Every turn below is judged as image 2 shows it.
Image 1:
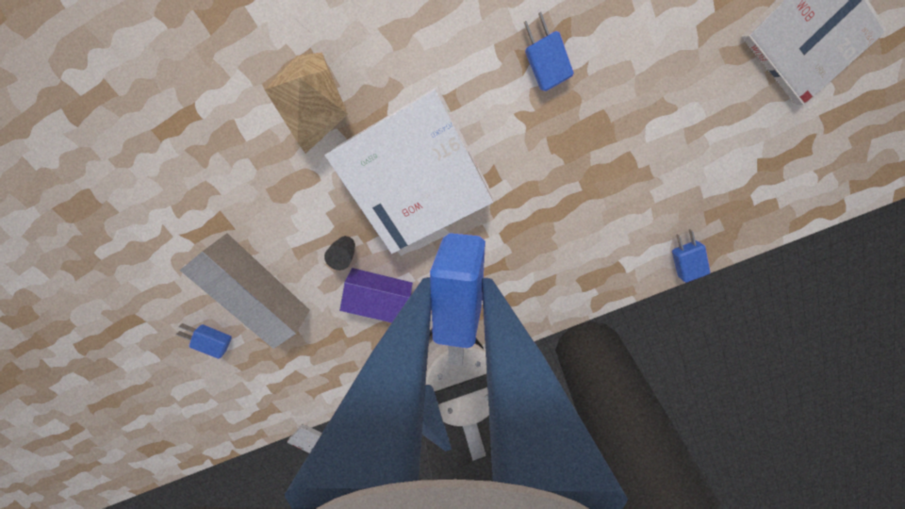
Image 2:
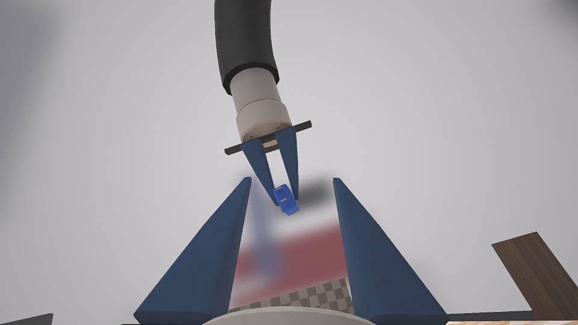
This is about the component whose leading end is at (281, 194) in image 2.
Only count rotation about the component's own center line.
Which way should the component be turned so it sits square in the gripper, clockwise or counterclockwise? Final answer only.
Clockwise

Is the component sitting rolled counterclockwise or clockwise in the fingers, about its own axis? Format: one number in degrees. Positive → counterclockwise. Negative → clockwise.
10

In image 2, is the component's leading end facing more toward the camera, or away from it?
Toward
